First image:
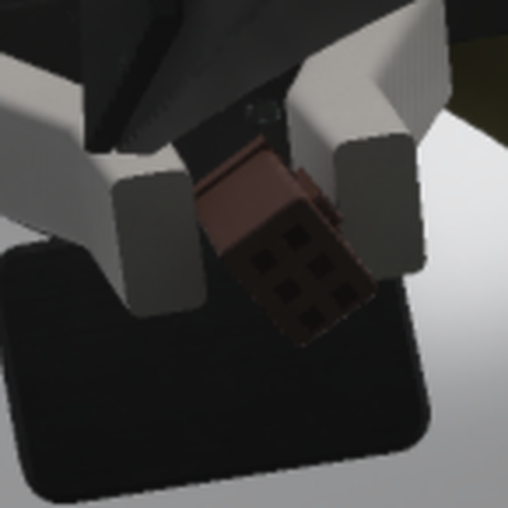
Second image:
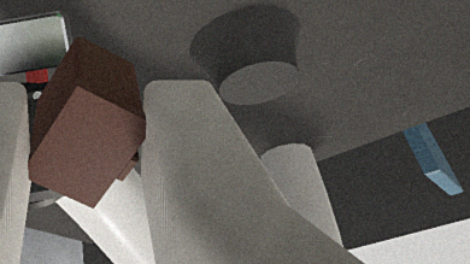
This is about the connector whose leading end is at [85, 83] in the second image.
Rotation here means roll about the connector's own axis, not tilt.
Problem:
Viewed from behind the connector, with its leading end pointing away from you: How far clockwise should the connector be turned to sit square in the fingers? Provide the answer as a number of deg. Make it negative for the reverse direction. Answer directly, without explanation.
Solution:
-30.3

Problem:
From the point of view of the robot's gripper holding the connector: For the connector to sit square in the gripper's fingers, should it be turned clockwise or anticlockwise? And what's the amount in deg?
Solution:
anticlockwise, 30.3°

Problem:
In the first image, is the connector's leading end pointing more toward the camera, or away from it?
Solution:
toward
